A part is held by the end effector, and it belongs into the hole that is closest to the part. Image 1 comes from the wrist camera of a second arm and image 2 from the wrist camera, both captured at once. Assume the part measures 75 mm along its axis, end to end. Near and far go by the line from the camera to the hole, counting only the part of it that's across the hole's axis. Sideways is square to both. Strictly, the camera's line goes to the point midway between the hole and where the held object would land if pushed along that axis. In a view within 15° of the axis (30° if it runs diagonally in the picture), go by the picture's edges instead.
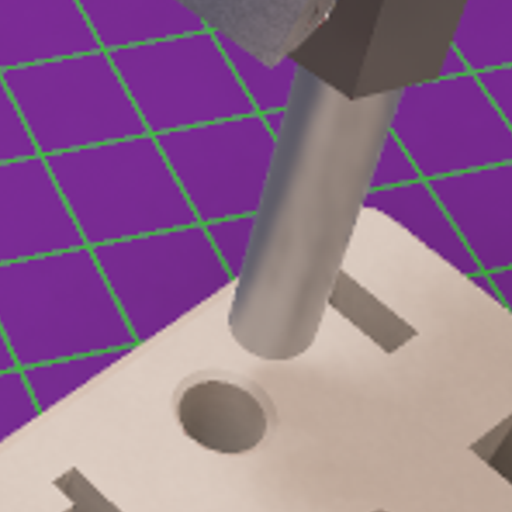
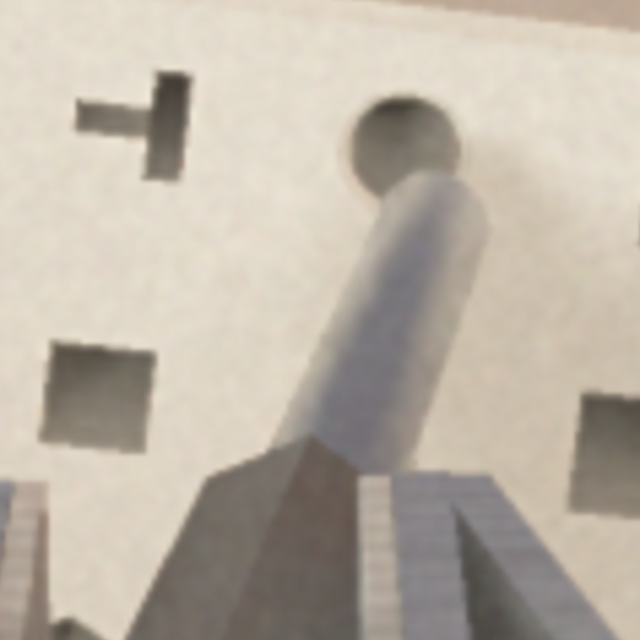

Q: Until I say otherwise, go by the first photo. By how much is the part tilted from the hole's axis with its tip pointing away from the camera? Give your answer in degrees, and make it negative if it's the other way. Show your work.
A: If it were straight, the part would be seen about 40° from end-on
It's seen about 29° from end-on
Its back end leans 40 - 29 = 11° towards the camera, so its tip points away from the camera
Answer: 11
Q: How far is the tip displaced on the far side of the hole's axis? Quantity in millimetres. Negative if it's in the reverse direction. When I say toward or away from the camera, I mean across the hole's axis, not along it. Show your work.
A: The first photo: tip at [272, 322], hole at [224, 411]
The second photo: tip at [434, 226], hole at [405, 154]
Let g be the gap along the axis, d the offset away from the first photo's camera, and s the offset to the right in the first photo
s ≈ 0.4 mm
In the first photo it looks 8.3 mm out along the axis: 0.61 g + 0.8 d = 8.3
In the second photo it looks 1.1 mm across the axis (right is positive): 0.99 d + 0.11 s = 1.1
Solving: g = 12.2 mm, d = 1.1 mm
Answer: 1.1
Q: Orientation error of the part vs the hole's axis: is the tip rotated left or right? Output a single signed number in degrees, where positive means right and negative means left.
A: 4
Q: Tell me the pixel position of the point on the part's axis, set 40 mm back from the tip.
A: [359, 46]
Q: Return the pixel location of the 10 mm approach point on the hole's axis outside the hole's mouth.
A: [256, 345]
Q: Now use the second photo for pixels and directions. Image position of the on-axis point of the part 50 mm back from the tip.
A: [267, 636]
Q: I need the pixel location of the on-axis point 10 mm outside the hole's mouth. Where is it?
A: [413, 210]
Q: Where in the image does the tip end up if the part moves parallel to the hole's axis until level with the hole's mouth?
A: [422, 155]
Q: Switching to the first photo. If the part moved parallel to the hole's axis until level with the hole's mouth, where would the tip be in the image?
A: [232, 404]
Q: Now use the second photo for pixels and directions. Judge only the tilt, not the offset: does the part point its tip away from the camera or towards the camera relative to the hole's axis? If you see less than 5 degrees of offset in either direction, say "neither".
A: neither
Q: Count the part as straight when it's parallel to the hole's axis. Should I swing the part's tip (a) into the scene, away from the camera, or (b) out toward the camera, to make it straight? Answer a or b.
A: b
